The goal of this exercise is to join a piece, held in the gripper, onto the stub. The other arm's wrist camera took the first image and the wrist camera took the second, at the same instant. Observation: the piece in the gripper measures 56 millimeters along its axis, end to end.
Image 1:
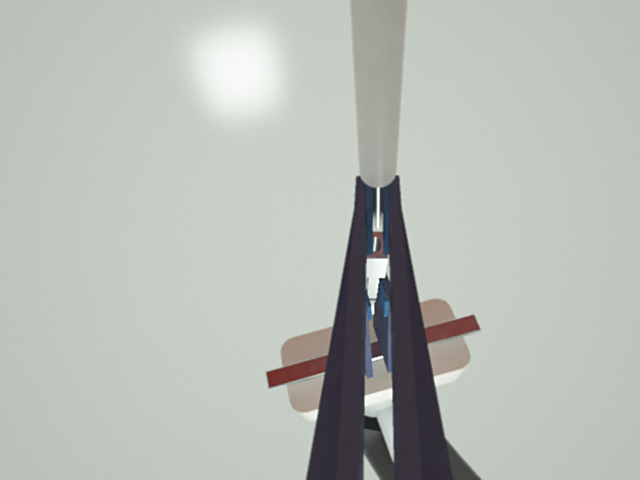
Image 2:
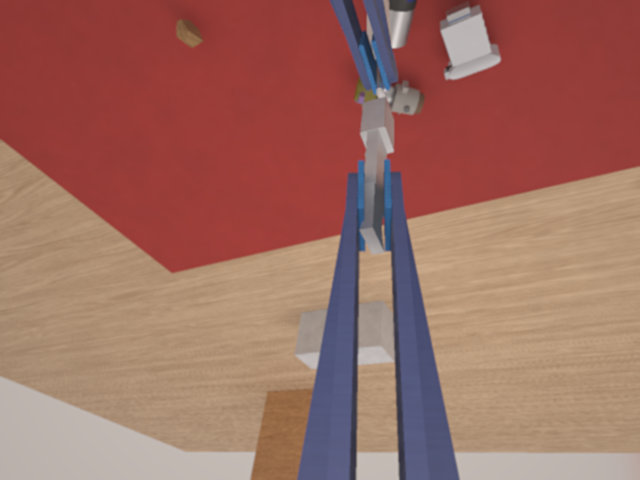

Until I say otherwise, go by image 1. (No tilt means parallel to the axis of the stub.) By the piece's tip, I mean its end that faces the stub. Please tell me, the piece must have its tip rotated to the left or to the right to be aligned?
To the left.
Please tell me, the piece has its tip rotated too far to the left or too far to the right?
Too far to the right.
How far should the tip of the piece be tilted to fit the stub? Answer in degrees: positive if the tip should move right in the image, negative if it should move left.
-3°
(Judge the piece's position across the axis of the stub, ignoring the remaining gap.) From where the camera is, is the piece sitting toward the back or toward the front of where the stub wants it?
front
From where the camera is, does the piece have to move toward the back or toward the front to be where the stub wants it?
back
